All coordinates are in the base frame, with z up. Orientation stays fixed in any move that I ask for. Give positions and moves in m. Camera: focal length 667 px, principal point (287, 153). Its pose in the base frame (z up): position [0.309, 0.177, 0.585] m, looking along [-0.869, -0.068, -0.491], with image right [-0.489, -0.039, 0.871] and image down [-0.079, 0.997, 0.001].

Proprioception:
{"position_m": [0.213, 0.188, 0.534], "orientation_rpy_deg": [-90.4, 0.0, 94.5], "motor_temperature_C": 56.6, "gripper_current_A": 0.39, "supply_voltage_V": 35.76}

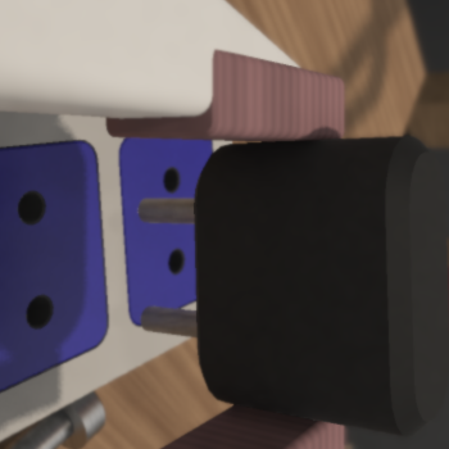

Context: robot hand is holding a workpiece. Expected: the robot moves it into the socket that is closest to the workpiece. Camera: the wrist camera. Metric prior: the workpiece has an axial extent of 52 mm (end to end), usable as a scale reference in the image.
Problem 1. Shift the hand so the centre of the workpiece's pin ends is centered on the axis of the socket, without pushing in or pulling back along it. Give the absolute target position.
[0.221, 0.188, 0.534]

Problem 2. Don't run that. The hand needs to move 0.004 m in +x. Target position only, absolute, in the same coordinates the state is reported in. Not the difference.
[0.217, 0.188, 0.534]

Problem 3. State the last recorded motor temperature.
56.6 C
